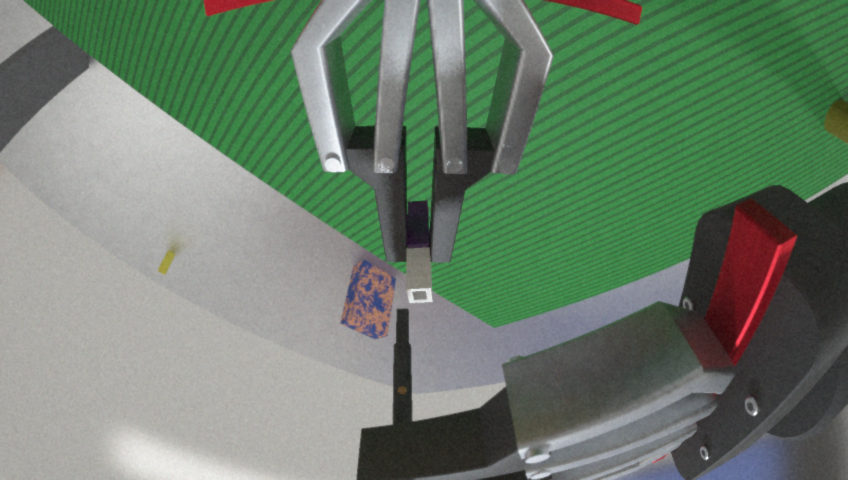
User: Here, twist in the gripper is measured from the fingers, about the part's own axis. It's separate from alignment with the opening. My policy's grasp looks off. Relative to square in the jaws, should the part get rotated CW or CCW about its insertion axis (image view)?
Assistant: CCW
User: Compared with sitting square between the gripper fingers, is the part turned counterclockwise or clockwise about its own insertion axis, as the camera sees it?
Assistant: Clockwise
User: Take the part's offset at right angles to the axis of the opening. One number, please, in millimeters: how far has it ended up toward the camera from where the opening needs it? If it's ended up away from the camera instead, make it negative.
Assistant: -9.8 mm
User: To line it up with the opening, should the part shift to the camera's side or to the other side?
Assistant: the camera's side
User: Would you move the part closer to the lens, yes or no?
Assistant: Yes
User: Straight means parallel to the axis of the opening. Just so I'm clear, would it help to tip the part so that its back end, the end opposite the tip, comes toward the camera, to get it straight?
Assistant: No
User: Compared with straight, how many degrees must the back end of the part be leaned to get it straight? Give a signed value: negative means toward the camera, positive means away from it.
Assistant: +9.8°
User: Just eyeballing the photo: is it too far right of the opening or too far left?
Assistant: It's too far left.
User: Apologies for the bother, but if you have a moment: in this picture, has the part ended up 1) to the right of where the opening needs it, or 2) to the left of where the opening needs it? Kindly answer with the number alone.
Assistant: 2
